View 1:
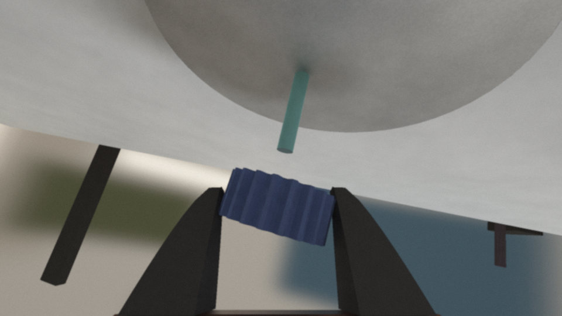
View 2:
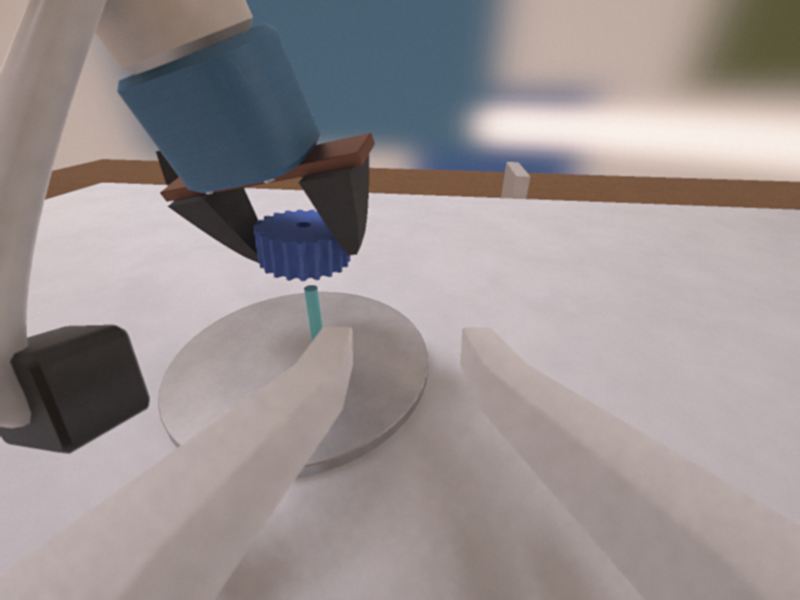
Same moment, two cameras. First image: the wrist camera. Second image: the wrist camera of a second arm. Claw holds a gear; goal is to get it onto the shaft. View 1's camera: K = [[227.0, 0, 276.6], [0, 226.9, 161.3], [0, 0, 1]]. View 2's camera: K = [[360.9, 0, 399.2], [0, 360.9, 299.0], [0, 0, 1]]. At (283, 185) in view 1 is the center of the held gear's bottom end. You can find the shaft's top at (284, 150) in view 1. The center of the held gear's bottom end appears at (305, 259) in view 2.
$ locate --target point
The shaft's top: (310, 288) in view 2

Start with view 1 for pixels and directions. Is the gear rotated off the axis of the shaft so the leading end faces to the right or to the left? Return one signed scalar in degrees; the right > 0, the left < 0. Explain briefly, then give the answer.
Leading end at (283, 185)
20 mm back along its center line: (271, 224)
If it were straight, that would be at (274, 225)
The difference has a component of 2.6 px to the left
At about 2.04 px/mm, that's 2.6 / 2.04 = 1.3 mm
Its rear end leans asin(1.3 / 20) = 4° that way, so its leading end points to the right
Answer: 4
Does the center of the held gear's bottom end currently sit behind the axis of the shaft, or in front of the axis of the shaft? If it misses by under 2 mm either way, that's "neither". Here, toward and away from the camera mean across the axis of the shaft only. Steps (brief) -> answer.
View 1: leading end at (283, 185), shaft at (284, 150)
View 2: leading end at (305, 259), shaft at (310, 288)
Let g be the gap along the axis, d the offset away from view 1's camera, and s the offset to the right in view 1
s ≈ 3.2 mm
In view 1 it looks 17.5 mm out along the axis: 0.96 g + 0.29 d = 17.5
In view 2 it looks -0.5 mm across the axis (right is positive): 0.54 d - 0.84 s = -0.5
Solving: g = 17.0 mm, d = 4.1 mm
Answer: behind
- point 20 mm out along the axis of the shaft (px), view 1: (276, 188)
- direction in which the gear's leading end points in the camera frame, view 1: [0.28, -0.93, 0.23]
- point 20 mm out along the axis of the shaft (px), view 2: (306, 258)
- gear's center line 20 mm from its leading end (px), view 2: (303, 228)
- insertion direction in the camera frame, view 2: [-0.01, 0.85, 0.52]
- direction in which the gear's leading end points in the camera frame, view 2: [-0.07, 0.84, 0.53]
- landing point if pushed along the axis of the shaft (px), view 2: (309, 284)
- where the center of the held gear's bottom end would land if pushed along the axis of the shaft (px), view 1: (290, 154)
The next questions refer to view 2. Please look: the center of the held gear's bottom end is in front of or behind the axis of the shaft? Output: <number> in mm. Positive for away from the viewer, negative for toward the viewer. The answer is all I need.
5.1
